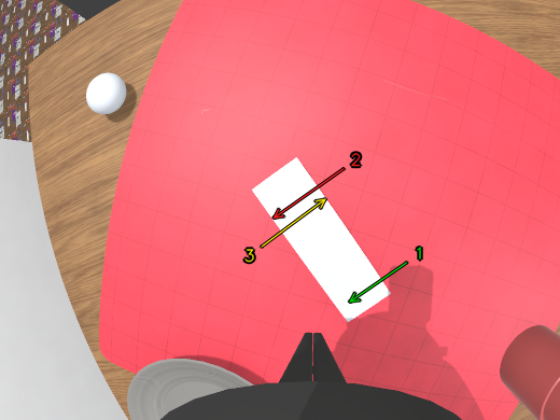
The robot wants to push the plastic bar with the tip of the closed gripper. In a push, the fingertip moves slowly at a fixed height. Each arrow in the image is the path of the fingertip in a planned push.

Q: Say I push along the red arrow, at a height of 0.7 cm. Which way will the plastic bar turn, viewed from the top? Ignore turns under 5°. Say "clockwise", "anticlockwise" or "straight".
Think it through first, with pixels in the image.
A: The push goes from (343, 168) to (274, 217).
In the image, it goes mostly left.
The center of mass is at (323, 241).
The push's line passes above the center of mass.
Pushing left, above the center of mass, turns it counterclockwise.
Answer: anticlockwise
